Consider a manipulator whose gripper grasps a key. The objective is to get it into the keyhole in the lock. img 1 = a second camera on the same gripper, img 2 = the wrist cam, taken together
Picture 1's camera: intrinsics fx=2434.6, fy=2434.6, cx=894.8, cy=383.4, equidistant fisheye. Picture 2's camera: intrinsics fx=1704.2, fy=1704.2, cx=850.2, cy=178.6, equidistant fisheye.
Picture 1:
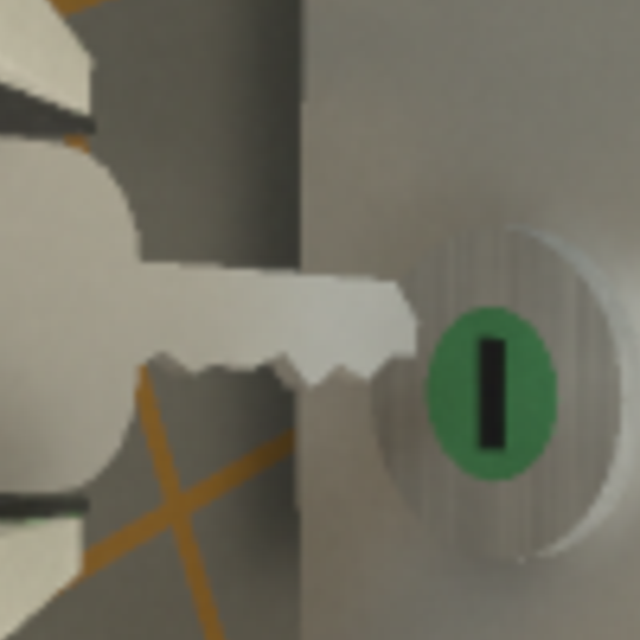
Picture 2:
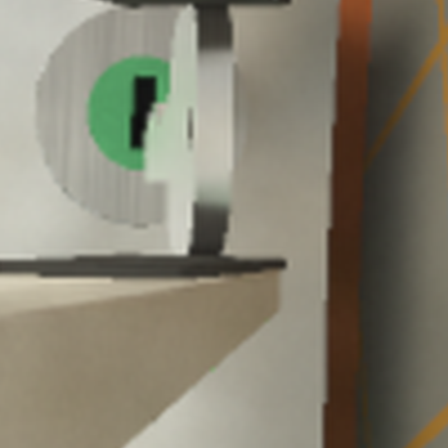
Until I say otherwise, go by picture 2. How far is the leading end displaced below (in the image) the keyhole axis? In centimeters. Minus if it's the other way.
0.5
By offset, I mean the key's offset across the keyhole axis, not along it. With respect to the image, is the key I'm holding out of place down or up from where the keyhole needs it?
down
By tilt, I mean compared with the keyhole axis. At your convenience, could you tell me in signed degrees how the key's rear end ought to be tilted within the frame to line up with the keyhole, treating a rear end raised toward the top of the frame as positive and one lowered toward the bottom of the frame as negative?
+3°
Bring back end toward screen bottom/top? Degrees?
Toward screen top, 3°
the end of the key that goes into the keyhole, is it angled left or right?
right
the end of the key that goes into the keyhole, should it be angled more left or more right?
left
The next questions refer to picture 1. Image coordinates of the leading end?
[405, 338]
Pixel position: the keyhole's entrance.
[490, 394]
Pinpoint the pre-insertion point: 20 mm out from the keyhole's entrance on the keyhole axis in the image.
[325, 404]
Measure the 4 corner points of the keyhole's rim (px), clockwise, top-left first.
[477, 336], [505, 338], [505, 452], [476, 450]
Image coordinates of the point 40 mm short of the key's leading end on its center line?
[36, 318]
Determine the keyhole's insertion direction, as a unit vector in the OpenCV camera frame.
[0.52, -0.04, 0.85]
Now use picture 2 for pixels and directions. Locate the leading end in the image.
[154, 145]
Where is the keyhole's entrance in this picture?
[143, 113]
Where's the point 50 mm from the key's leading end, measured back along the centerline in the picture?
[206, 129]
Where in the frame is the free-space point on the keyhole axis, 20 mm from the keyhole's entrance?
[166, 95]
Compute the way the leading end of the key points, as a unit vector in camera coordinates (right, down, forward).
[-0.49, 0.01, 0.87]
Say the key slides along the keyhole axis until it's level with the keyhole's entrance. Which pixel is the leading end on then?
[143, 152]
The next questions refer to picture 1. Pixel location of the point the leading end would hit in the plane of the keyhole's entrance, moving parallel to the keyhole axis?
[489, 335]
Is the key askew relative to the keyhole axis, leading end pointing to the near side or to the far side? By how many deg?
Far side, 3°
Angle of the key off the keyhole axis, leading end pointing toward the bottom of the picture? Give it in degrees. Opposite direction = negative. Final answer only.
3
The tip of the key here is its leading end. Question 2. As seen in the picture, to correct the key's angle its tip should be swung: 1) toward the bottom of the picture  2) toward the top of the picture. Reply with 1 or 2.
2
